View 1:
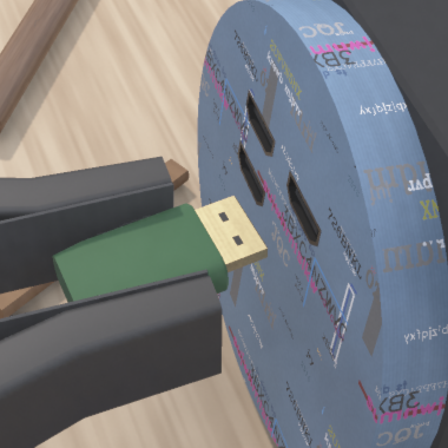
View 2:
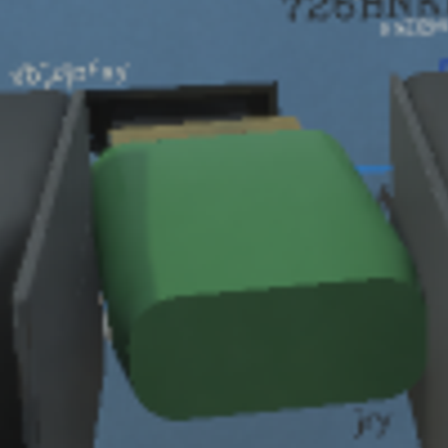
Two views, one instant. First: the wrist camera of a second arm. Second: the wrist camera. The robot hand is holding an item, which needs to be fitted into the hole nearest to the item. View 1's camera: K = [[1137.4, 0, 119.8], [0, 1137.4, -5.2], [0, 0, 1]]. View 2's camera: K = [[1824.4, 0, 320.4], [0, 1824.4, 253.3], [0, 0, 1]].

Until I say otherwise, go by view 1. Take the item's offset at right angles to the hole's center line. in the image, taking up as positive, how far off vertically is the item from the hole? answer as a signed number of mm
-1.6 mm
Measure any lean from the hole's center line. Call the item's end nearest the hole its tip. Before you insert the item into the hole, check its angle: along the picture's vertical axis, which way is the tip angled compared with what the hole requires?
Up
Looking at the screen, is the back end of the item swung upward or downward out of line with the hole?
downward
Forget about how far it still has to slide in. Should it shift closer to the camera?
No
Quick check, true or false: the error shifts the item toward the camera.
True
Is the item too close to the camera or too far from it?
Too close
